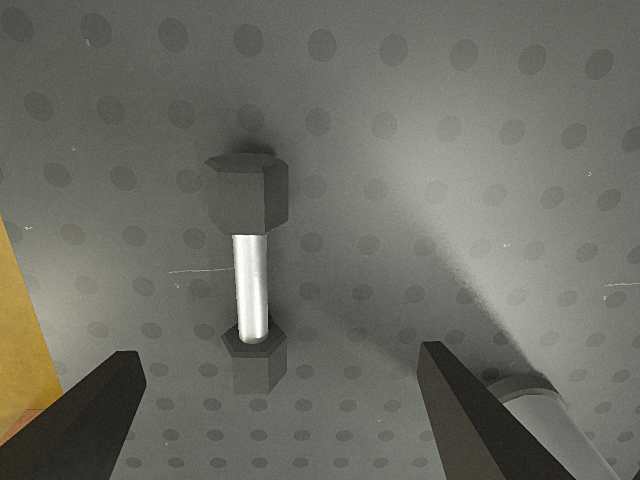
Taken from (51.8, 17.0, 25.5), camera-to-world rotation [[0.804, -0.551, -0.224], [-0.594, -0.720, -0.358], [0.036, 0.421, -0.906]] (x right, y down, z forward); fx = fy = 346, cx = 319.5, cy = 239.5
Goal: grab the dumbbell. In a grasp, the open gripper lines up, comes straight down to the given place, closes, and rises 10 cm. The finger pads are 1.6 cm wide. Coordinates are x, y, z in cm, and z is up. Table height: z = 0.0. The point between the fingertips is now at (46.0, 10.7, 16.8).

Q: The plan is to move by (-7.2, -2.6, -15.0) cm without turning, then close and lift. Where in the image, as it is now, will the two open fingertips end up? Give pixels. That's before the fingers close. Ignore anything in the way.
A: (186, 286) and (301, 283)

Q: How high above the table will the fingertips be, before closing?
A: 1.8 cm

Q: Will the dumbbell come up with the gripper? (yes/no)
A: yes

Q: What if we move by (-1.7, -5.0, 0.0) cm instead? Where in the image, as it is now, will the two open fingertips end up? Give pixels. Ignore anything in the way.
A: (213, 463) and (444, 453)

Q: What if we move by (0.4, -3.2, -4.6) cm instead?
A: (241, 329) and (429, 324)

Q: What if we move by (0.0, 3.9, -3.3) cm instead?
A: (97, 237) and (342, 232)

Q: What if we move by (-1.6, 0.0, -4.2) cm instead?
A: (157, 313) and (360, 308)
